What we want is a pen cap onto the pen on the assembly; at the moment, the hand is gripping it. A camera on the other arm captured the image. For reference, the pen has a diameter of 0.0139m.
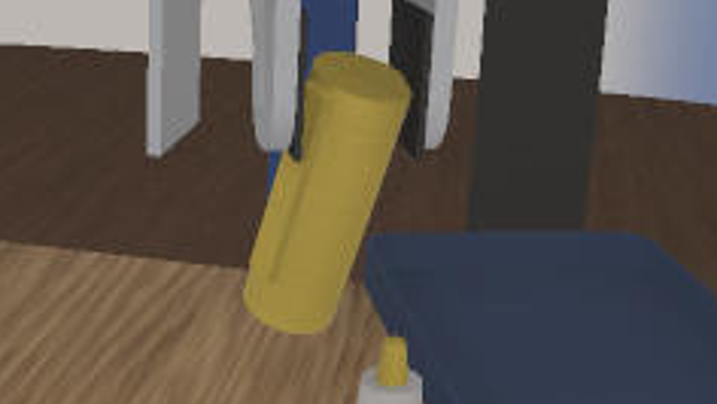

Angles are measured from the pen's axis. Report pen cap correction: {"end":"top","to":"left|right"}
{"end":"top","to":"left"}

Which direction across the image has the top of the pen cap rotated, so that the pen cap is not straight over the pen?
Right

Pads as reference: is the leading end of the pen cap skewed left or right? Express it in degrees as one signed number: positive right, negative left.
-10

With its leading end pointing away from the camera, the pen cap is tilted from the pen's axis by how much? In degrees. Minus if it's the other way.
12

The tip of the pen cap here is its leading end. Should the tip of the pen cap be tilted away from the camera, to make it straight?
No

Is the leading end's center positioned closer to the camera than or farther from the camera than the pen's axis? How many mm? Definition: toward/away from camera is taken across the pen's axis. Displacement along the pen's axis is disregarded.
farther, 1.7 mm

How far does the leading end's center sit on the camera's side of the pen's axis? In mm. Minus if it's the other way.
-1.7
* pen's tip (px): (395, 340)
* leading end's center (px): (288, 305)
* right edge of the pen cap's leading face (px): (332, 317)
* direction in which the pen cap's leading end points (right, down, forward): [-0.24, 0.81, 0.53]
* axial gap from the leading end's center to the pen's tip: 5.4 mm
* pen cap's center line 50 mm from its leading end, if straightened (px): (299, 56)
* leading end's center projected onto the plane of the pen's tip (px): (286, 329)
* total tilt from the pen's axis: 18 degrees
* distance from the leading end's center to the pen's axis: 21.8 mm
